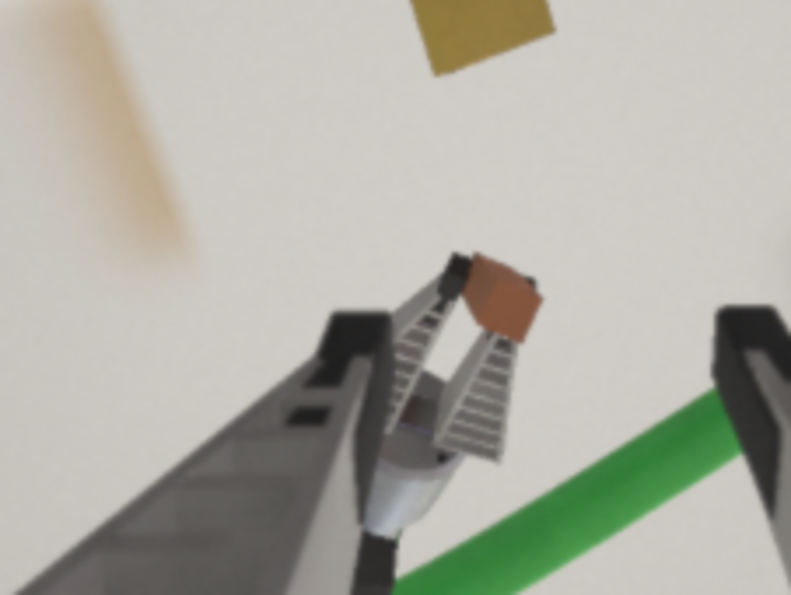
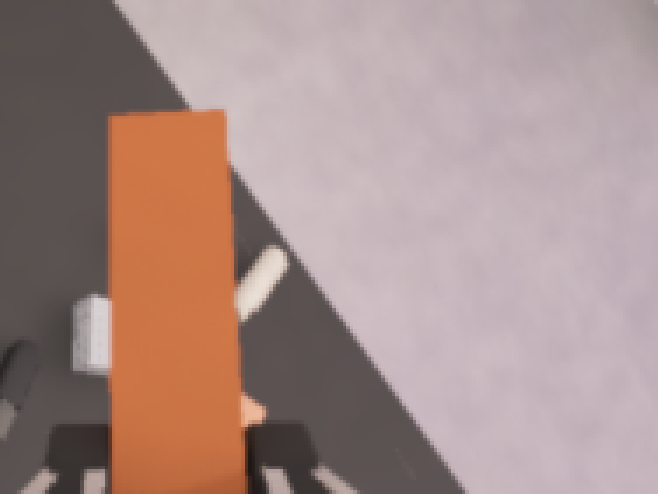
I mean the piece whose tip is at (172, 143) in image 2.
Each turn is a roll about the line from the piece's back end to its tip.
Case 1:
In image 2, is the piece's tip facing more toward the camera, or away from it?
Away
